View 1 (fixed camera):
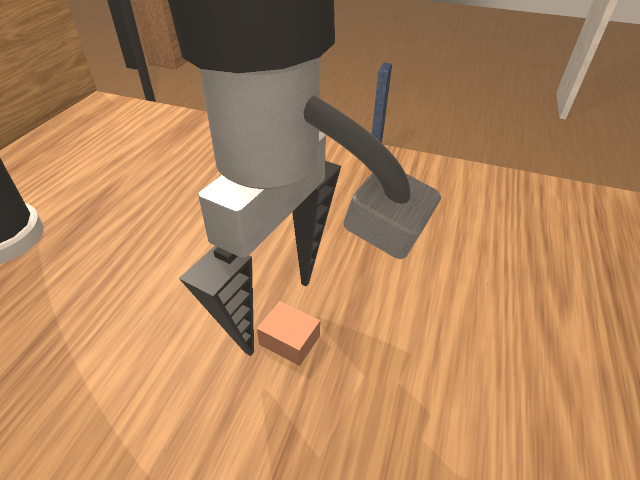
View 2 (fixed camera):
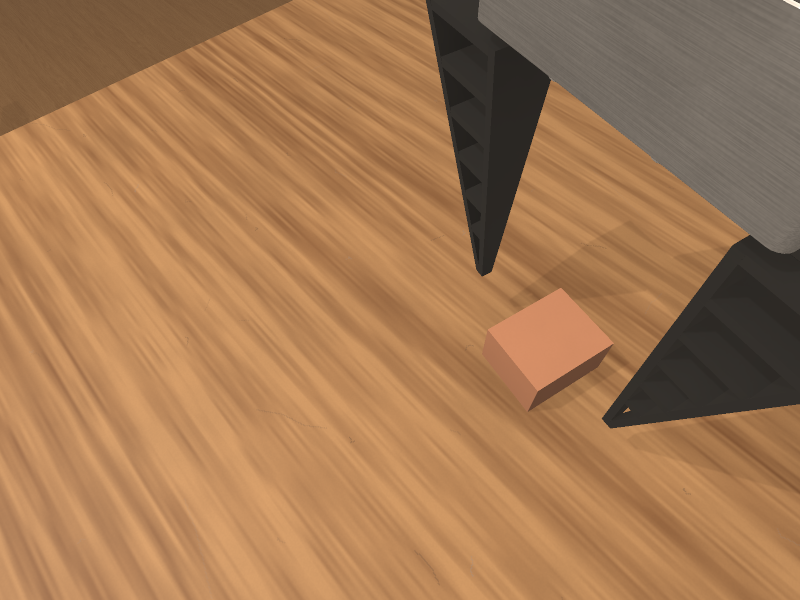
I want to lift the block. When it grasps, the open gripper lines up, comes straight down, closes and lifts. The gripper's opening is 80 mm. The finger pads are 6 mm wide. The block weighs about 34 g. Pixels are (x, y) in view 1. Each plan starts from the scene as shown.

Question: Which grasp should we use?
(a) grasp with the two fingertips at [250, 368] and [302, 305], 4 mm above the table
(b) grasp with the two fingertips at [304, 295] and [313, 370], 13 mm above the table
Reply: (a)
